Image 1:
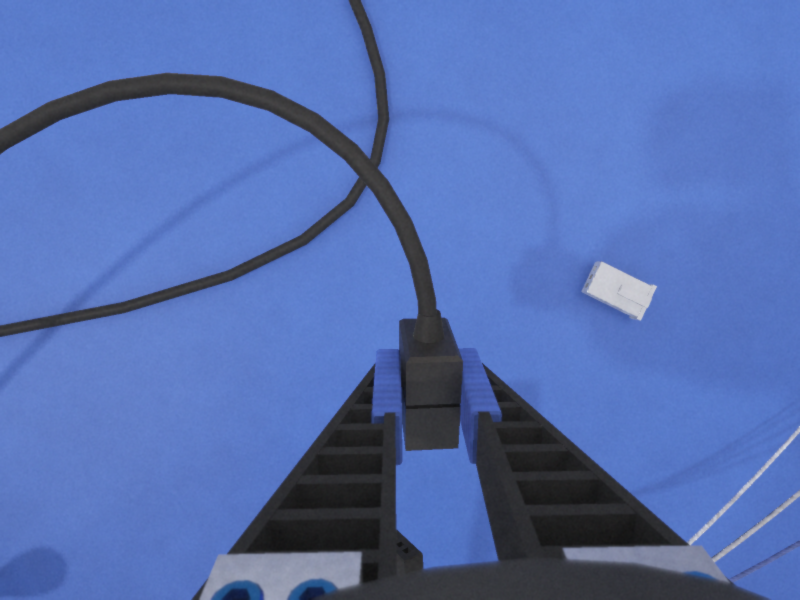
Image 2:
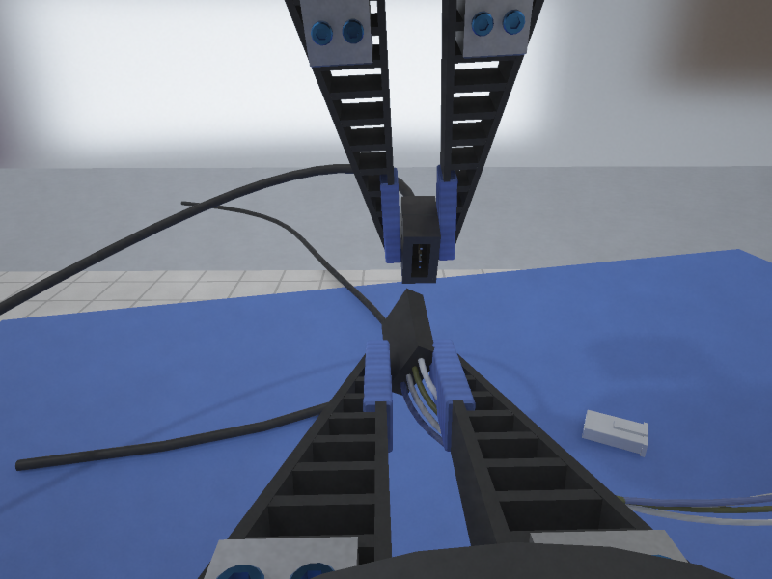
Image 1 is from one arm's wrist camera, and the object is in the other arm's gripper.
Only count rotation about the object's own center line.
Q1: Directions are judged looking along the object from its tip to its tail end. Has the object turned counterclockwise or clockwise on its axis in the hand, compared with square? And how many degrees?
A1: Counterclockwise, 29 degrees
